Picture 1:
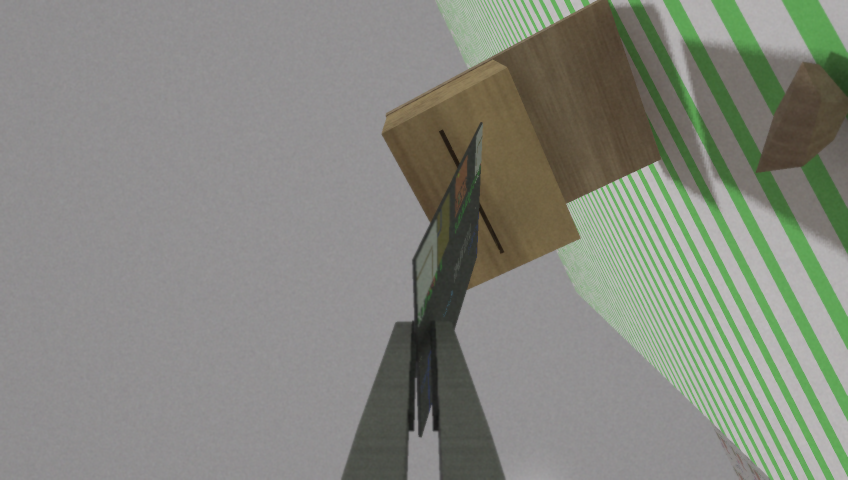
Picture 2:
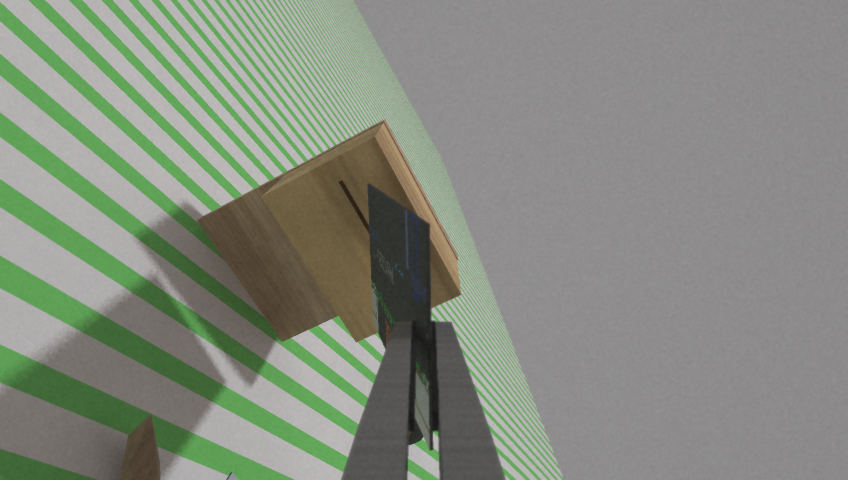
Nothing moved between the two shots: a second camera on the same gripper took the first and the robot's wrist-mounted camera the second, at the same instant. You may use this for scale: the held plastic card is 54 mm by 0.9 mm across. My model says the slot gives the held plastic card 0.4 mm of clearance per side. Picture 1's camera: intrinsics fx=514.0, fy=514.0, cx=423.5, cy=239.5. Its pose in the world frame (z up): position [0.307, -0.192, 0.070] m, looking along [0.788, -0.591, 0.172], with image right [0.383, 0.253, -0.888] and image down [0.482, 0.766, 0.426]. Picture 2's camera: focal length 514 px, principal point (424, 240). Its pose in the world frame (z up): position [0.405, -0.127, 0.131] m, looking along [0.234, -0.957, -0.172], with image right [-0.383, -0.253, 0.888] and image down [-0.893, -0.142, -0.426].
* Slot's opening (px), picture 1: (473, 194)

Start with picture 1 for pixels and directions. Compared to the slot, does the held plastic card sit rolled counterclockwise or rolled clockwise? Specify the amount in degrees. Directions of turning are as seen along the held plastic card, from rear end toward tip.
27.4° clockwise

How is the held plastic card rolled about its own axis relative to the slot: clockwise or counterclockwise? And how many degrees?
27.4° clockwise

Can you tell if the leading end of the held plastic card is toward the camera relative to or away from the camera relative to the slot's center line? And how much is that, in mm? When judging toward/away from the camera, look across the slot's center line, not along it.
1.9 mm toward

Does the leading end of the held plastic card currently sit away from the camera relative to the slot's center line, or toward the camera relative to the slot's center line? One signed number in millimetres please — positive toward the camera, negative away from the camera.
1.9
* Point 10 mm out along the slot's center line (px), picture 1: (476, 203)
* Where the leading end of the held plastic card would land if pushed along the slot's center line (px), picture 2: (373, 247)
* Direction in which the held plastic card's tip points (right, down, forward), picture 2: [-0.25, -0.20, 0.95]
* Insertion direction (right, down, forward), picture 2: [0.01, -0.35, 0.94]
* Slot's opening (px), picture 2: (376, 241)
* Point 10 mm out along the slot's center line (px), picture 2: (373, 251)
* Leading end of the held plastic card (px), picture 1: (478, 194)

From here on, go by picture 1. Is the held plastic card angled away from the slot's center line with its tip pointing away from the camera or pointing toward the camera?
Toward

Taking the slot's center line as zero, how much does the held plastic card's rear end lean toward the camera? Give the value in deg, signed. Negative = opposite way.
-2.8

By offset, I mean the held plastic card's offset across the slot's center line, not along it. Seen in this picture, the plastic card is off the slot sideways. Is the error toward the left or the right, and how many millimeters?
Toward the right, 2.0 mm
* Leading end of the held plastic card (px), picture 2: (371, 254)
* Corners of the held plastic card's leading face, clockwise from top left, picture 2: (367, 187), (369, 187), (375, 317), (372, 317)
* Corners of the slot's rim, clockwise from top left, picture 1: (439, 133), (443, 130), (503, 250), (499, 252)
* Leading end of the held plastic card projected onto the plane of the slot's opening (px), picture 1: (476, 188)
